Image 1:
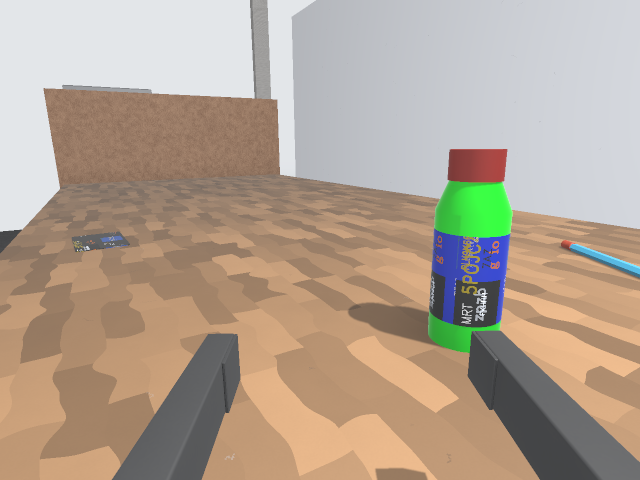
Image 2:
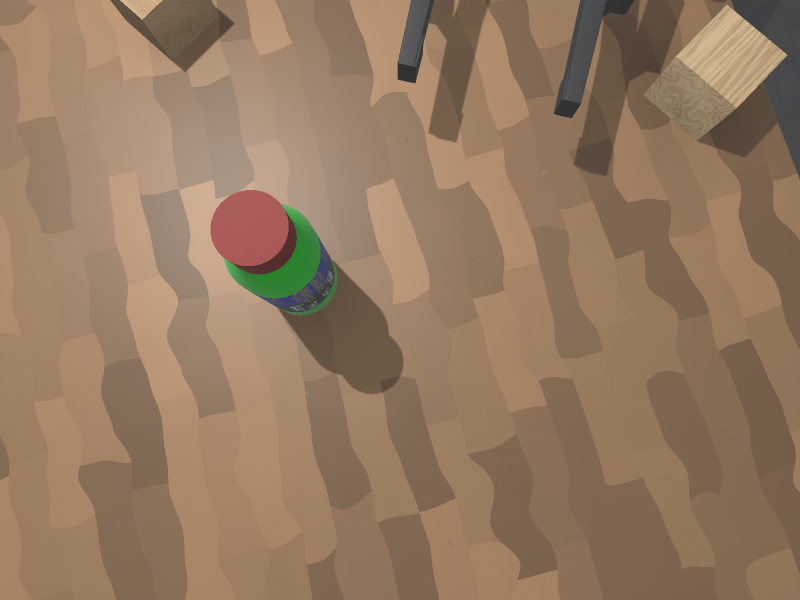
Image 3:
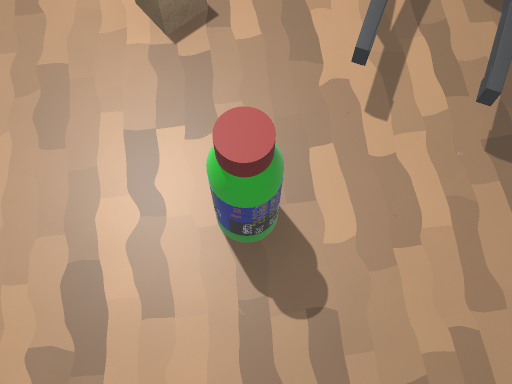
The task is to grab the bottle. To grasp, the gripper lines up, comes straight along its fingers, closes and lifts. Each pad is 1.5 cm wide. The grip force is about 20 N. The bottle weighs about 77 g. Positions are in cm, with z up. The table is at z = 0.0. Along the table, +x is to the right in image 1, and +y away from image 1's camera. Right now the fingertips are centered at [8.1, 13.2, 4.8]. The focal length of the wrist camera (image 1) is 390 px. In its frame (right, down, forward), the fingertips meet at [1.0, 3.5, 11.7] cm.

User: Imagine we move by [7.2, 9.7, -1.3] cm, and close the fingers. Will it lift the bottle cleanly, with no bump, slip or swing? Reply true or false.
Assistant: true

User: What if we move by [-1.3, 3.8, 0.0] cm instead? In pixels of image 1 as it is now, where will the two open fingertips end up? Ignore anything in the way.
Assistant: [227, 305] and [401, 303]

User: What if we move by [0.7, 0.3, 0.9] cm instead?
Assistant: [262, 324] and [490, 322]
